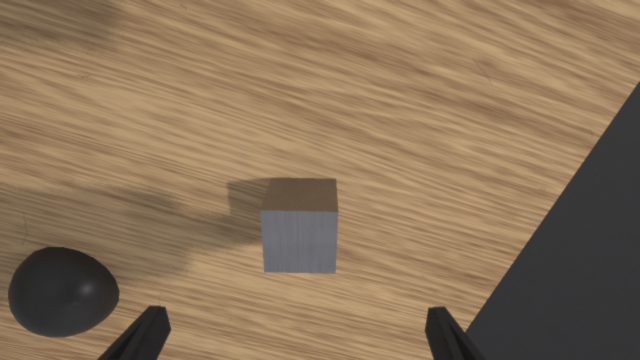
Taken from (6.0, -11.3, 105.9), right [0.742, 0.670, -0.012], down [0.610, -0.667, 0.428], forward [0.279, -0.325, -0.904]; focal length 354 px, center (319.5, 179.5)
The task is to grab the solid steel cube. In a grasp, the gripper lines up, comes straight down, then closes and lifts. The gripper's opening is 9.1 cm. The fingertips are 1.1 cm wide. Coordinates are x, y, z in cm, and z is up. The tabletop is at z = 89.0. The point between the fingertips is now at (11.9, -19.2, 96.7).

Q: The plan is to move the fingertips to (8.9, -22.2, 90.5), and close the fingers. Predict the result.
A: A finger hits the solid steel cube on the way in.
